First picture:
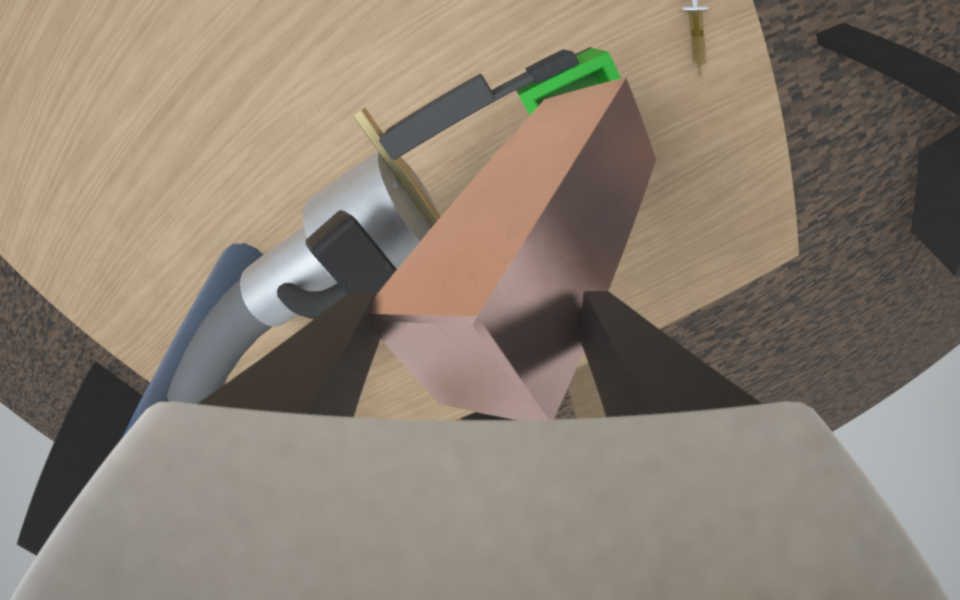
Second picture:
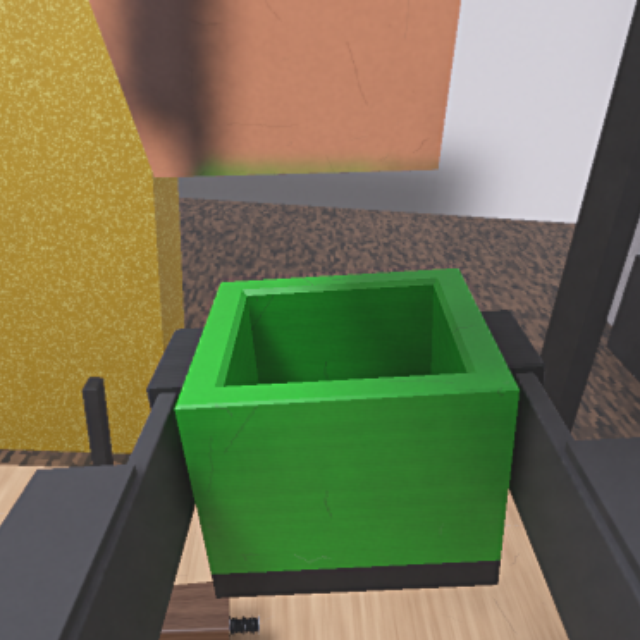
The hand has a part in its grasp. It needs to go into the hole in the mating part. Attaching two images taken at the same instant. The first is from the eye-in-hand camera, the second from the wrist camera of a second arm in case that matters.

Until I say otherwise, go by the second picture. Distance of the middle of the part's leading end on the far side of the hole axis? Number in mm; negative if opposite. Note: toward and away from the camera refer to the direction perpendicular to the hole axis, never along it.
0.0
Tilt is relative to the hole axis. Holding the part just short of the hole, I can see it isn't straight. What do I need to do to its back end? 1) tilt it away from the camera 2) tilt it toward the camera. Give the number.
1
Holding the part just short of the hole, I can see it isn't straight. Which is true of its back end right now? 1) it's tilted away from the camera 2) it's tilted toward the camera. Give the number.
2
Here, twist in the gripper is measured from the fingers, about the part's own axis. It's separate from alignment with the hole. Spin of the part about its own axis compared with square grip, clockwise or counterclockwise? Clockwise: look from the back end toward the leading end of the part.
counterclockwise
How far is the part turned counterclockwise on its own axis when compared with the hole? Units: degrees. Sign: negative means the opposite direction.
-3
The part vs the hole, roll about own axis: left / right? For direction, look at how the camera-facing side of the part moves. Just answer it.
left
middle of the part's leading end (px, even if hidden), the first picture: (601, 127)
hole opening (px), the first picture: (586, 116)
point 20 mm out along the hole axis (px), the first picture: (595, 125)
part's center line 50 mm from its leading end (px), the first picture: (564, 189)
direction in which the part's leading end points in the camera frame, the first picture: [0.45, -0.71, 0.54]
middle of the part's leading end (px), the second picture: (299, 84)
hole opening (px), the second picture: (341, 324)
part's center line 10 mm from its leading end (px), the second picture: (293, 18)
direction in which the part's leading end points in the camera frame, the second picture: [0.04, 0.44, 0.90]
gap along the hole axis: 39.2 mm
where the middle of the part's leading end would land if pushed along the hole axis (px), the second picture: (318, 326)
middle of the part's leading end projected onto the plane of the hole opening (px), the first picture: (582, 109)
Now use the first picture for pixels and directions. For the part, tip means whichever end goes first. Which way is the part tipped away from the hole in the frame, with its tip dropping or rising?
rising
